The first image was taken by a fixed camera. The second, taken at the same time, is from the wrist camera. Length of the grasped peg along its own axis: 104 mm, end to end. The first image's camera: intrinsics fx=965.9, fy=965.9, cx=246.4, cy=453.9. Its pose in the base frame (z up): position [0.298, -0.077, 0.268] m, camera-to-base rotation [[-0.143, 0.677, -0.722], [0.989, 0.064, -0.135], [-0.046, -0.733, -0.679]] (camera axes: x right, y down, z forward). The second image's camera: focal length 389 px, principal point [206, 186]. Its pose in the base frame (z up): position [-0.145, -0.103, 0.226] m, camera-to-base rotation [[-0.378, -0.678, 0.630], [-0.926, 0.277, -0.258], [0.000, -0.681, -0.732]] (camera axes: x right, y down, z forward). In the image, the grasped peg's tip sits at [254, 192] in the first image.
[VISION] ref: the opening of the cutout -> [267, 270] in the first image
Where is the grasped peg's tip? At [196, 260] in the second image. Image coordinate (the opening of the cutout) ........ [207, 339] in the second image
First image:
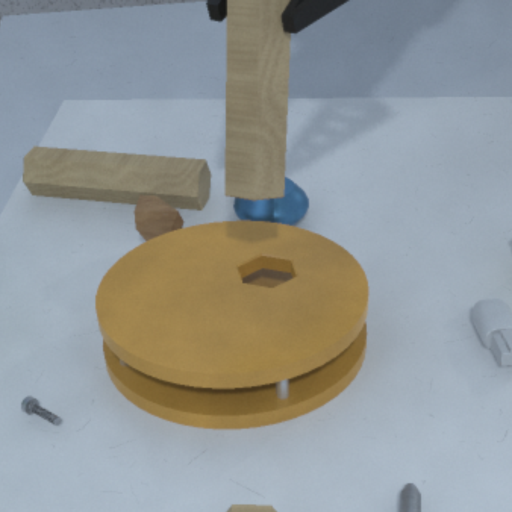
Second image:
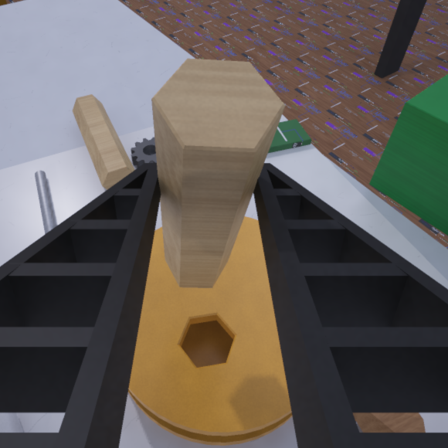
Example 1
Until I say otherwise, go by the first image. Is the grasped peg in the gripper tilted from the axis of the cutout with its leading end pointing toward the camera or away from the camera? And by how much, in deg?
toward, 14°
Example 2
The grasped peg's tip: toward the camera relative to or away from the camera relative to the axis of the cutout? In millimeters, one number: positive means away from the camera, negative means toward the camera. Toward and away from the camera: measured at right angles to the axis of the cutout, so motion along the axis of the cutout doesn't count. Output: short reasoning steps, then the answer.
The first image: leading end at [254, 192], cutout at [267, 270]
The second image: leading end at [196, 260], cutout at [207, 339]
Let g be the gap along the axis, d the offset away from the first image's camera, and s the offset to the right in the first image
s ≈ -4.1 mm
In the first image it looks 31.2 mm out along the axis: 0.85 g + 0.53 d = 31.2
In the second image it looks 31.9 mm out along the axis: 0.37 g - 0.79 d - 0.48 s = 31.9
Solving: g = 46.7 mm, d = -16.0 mm
=> -16.0
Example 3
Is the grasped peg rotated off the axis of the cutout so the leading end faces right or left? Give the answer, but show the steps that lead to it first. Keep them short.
Leading end at [254, 192]
50 mm back along its center line: [257, 60]
If it were straight, that would be at [249, 69]
The difference has a component of 9.2 px right
At about 2.65 px/mm, that's 9.2 / 2.65 = 3.5 mm
Its back end leans asin(3.5 / 50) = 4° that way, so its leading end points left
=> left
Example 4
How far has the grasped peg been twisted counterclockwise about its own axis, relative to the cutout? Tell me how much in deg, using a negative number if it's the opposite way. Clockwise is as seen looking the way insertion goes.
-9
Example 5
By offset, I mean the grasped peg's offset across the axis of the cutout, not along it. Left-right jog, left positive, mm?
-4.1 mm
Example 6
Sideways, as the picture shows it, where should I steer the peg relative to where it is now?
Further right
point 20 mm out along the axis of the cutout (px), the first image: [265, 230]
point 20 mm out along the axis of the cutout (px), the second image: [207, 322]
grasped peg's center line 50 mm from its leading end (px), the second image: [203, 212]
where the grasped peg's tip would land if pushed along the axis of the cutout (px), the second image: [198, 309]
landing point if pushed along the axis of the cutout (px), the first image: [258, 290]
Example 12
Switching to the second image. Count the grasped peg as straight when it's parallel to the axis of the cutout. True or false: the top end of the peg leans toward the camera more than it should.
True
